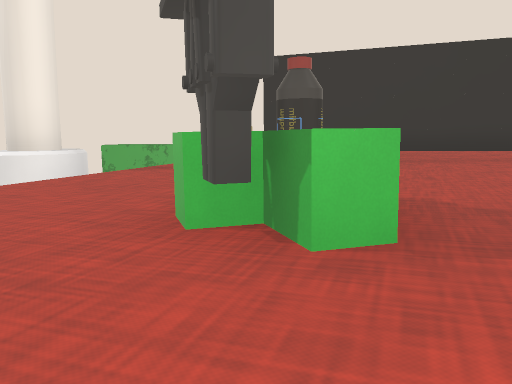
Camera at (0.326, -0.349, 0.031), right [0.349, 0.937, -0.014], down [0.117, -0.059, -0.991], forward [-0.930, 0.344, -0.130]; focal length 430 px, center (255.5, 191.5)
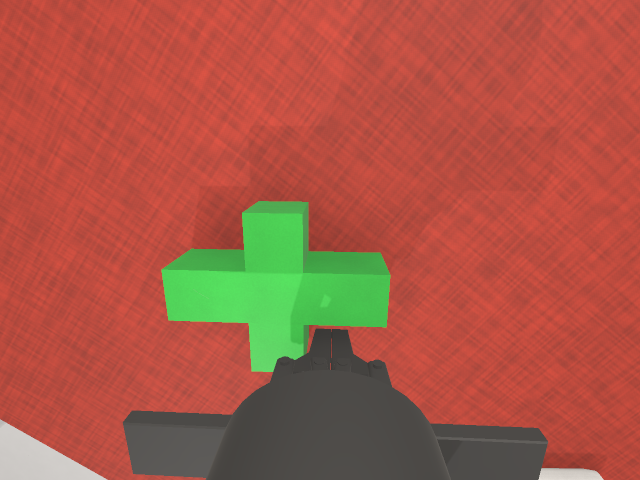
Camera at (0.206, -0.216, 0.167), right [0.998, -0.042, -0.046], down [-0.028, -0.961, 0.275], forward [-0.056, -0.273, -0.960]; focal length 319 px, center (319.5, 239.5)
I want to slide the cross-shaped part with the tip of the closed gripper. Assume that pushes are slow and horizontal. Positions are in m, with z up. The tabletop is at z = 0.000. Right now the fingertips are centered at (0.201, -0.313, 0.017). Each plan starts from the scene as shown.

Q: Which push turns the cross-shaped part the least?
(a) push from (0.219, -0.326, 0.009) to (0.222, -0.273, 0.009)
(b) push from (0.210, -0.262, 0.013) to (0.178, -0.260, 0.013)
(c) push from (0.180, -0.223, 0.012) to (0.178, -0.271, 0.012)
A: (c)

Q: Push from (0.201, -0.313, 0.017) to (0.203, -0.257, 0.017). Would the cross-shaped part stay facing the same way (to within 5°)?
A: No.

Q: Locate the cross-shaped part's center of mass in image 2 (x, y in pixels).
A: (280, 284)

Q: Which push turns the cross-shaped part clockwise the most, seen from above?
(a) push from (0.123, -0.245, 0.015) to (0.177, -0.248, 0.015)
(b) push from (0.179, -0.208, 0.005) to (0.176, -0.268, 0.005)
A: (a)
